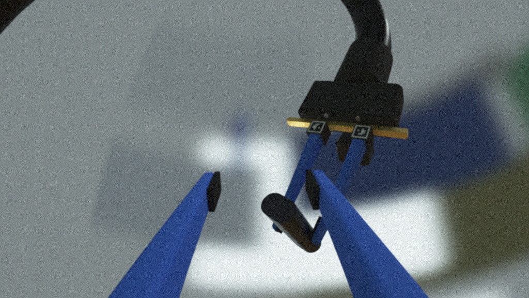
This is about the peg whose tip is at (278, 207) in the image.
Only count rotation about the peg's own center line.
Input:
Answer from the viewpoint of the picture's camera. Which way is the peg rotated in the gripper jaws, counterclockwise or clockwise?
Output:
clockwise
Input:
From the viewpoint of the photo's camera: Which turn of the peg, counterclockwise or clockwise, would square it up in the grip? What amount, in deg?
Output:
13° counterclockwise
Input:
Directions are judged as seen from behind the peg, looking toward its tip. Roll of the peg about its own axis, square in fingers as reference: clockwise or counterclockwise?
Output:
counterclockwise
